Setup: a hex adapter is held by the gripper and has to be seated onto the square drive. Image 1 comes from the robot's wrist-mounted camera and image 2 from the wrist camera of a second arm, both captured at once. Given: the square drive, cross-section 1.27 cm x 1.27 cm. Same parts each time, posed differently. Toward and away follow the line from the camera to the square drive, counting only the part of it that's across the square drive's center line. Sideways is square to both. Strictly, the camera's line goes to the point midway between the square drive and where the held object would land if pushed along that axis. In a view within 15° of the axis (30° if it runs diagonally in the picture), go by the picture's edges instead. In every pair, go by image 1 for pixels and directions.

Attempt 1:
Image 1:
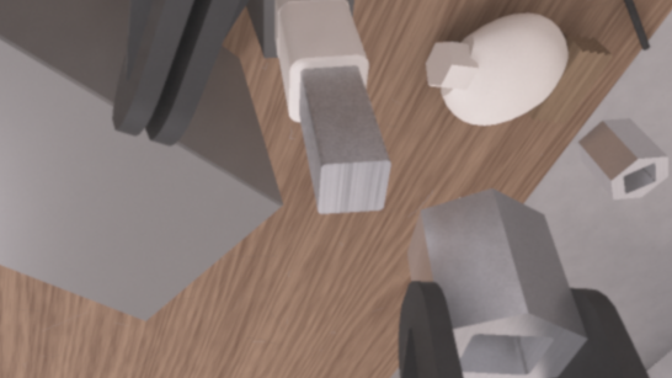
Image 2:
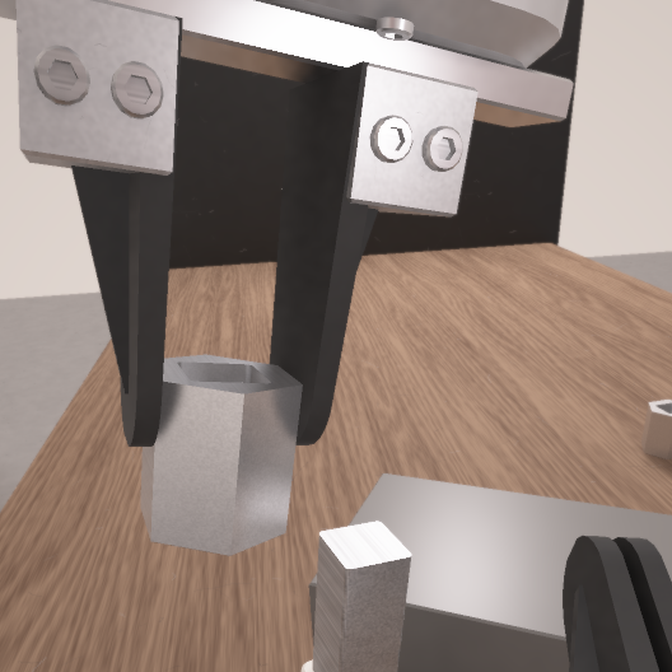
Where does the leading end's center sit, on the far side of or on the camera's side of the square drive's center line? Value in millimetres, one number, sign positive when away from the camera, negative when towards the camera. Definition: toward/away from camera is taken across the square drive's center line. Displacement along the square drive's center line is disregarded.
20
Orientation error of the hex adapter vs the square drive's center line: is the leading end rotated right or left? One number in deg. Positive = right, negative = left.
6.9
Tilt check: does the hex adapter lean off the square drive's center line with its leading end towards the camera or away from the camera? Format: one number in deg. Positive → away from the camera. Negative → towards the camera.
-0.9
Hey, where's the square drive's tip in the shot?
(353, 188)
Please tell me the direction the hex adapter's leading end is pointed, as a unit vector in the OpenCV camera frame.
[0.07, -0.75, 0.66]
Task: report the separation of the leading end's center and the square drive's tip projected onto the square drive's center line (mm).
2 mm

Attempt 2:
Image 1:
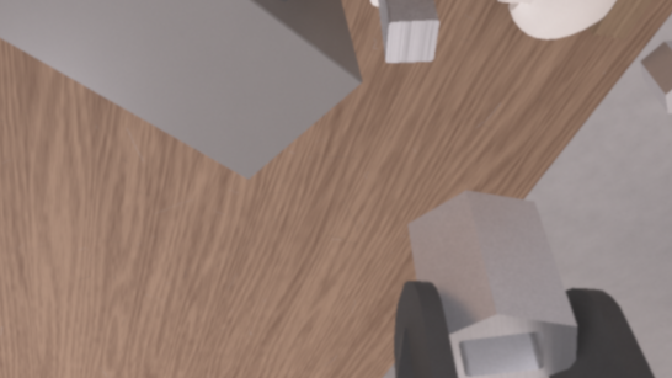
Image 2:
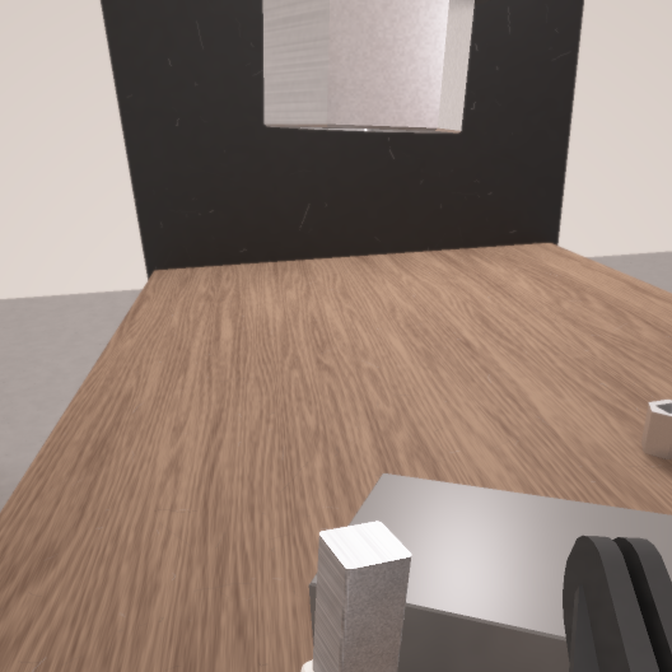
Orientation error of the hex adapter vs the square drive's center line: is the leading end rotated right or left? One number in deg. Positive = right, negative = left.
-1.2
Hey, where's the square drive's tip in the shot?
(411, 42)
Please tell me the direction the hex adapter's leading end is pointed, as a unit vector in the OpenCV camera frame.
[0.07, -0.75, 0.66]
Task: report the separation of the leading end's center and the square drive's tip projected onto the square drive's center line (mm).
65 mm

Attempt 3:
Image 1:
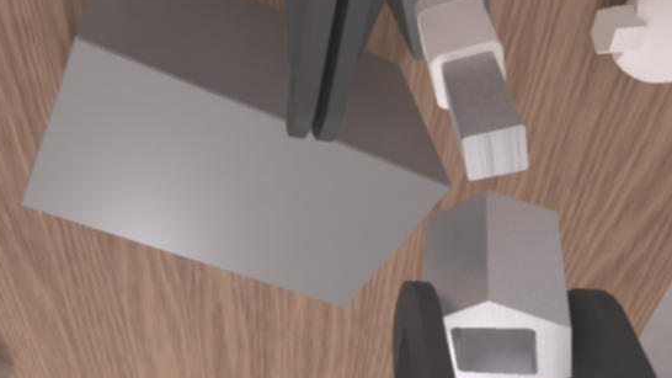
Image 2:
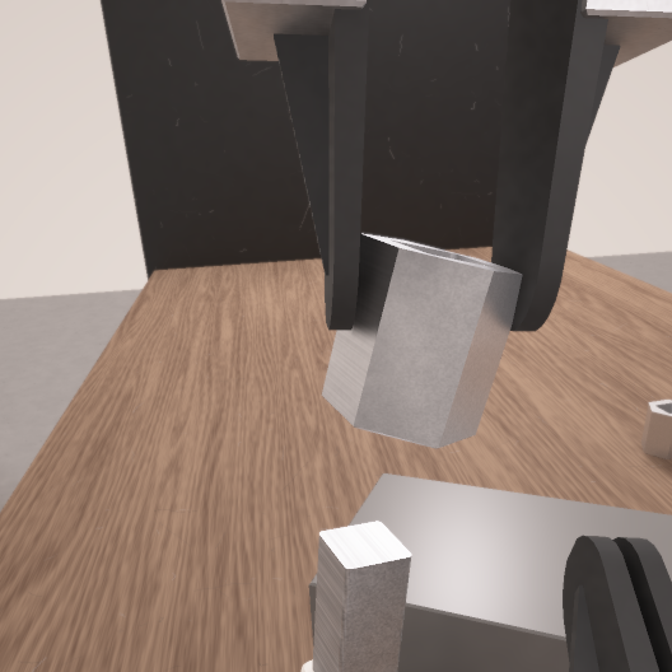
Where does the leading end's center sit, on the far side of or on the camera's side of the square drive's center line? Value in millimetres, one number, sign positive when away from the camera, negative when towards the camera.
1
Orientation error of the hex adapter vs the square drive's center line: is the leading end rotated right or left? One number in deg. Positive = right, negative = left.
9.9
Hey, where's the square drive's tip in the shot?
(495, 153)
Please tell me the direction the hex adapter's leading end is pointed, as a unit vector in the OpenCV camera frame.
[0.27, -0.68, 0.68]
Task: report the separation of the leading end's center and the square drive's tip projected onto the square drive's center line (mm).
23 mm

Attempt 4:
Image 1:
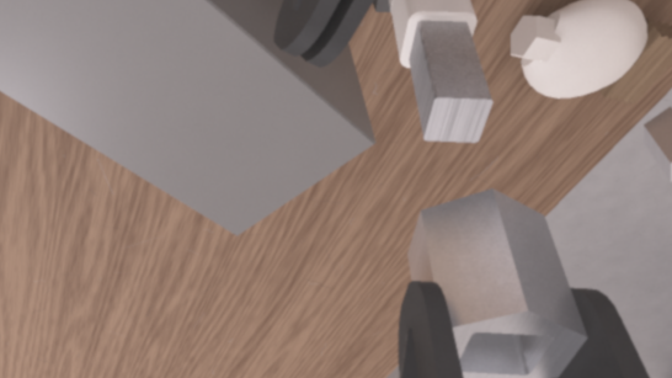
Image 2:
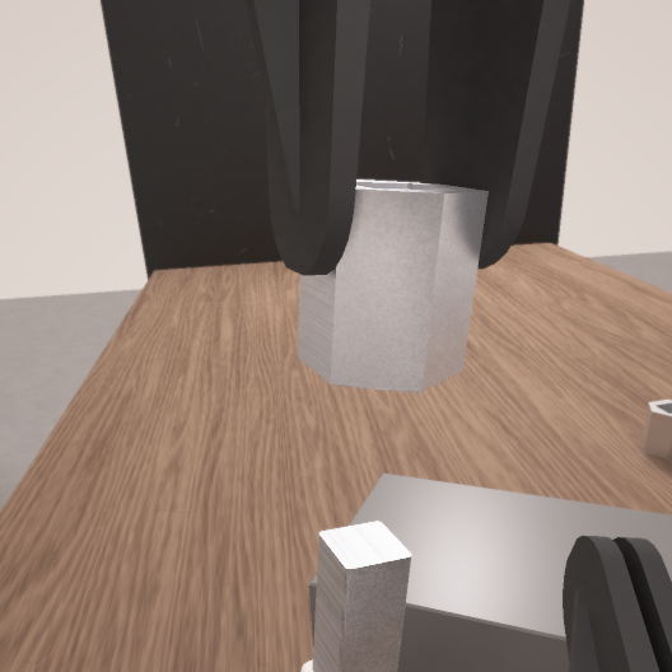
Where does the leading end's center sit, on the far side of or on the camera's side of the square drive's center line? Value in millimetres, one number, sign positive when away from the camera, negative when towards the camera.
2
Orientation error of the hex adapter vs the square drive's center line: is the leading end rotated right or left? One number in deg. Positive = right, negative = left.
-0.5
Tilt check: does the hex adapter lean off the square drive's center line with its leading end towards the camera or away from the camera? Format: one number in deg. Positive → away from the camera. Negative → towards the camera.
0.4
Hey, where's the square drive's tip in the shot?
(457, 120)
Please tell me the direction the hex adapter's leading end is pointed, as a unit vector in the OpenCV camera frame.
[0.07, -0.73, 0.68]
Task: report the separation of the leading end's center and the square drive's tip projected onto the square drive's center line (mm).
32 mm

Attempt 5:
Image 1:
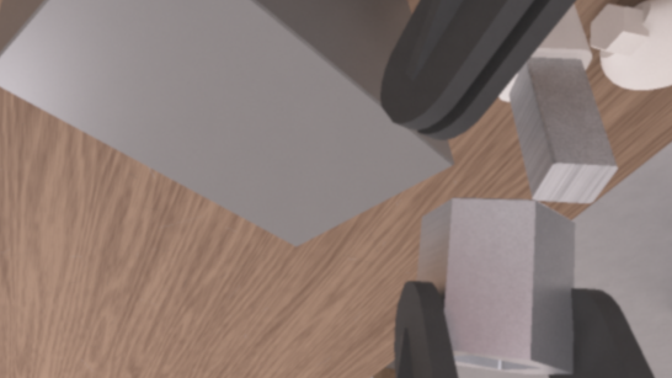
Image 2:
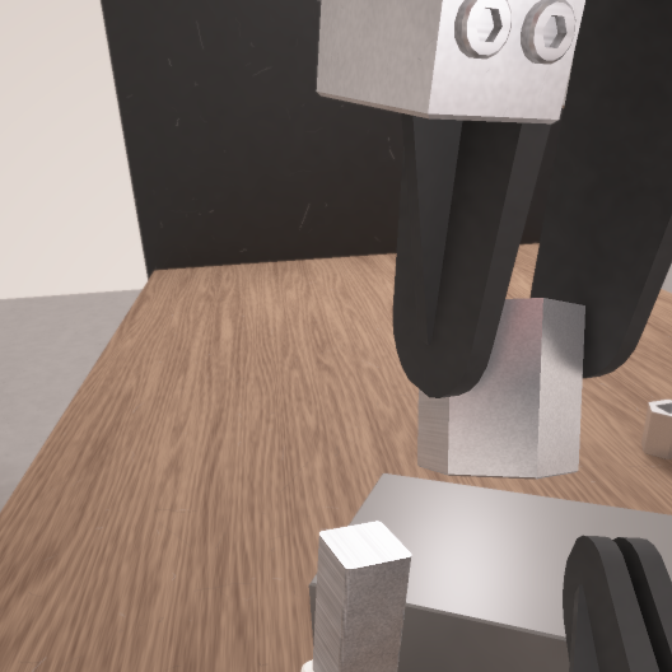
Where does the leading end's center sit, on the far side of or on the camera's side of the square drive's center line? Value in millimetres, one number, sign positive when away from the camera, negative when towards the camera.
-15
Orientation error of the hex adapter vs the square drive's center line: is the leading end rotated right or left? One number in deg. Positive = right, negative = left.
12.8
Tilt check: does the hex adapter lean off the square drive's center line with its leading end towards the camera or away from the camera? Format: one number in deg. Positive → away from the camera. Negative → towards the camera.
-14.5
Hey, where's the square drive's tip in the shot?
(573, 184)
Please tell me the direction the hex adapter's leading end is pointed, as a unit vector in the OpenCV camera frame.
[0.17, -0.95, 0.28]
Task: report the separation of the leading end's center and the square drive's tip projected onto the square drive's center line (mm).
15 mm

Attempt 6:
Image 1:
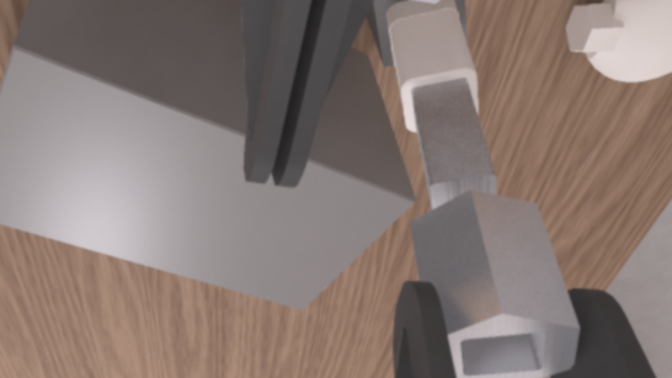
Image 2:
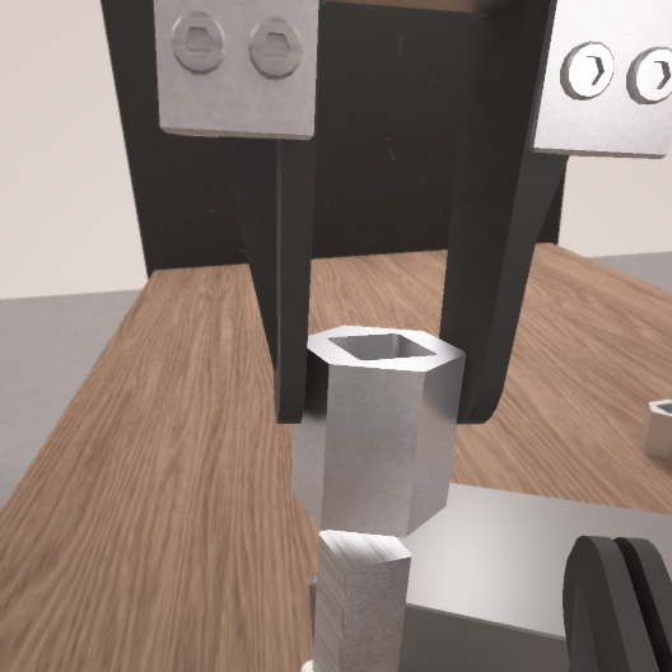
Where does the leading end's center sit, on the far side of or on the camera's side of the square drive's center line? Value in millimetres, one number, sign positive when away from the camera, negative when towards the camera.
0
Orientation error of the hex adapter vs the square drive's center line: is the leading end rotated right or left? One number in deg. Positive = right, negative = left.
0.0
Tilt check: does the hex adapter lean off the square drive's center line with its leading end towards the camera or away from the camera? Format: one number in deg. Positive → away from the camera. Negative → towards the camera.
0.0
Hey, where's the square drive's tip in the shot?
(464, 200)
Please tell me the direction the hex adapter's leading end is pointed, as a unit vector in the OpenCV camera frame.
[0.07, -0.75, 0.66]
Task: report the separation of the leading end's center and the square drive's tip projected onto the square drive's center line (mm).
9 mm
